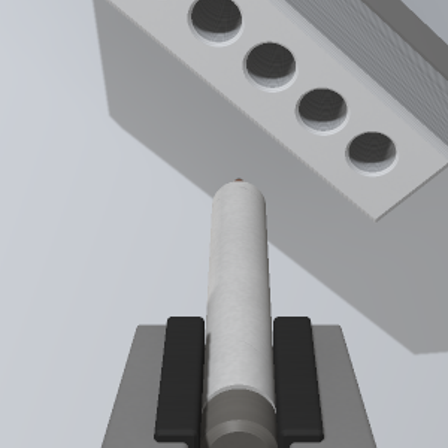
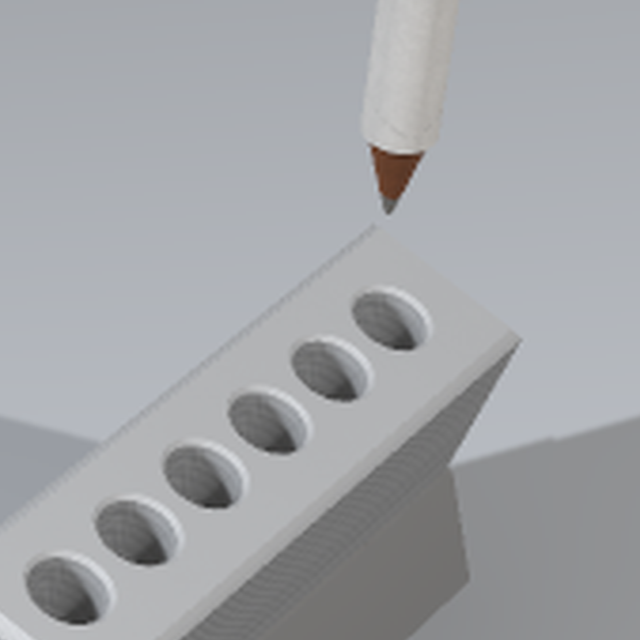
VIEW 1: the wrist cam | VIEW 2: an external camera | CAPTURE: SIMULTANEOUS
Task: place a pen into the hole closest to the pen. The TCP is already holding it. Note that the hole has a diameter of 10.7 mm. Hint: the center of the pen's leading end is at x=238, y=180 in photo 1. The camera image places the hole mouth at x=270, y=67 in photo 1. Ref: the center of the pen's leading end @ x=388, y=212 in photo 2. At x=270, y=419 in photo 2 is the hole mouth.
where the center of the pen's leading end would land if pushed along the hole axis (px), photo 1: x=262, y=66
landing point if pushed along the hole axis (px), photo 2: x=271, y=429
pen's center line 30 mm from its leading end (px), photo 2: x=416, y=15

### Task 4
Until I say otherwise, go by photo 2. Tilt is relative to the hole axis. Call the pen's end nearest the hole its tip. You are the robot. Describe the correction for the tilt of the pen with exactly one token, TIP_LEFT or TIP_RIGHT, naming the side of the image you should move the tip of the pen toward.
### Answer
TIP_LEFT

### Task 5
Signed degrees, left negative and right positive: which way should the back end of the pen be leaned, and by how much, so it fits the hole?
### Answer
+16°
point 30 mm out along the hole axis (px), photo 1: x=254, y=146
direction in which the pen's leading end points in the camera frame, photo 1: [0.00, -0.52, 0.85]

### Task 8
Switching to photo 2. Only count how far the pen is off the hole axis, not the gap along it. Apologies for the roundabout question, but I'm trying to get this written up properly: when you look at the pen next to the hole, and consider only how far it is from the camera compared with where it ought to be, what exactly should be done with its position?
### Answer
Move it farther from the camera

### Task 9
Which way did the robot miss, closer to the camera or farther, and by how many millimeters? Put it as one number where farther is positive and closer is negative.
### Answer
-1.5 mm
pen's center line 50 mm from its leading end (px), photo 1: x=238, y=302
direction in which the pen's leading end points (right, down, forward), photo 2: [-0.09, 0.74, 0.66]

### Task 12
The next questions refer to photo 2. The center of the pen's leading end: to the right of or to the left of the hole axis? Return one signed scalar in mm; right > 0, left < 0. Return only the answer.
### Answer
+0.7
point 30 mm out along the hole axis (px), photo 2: x=353, y=264
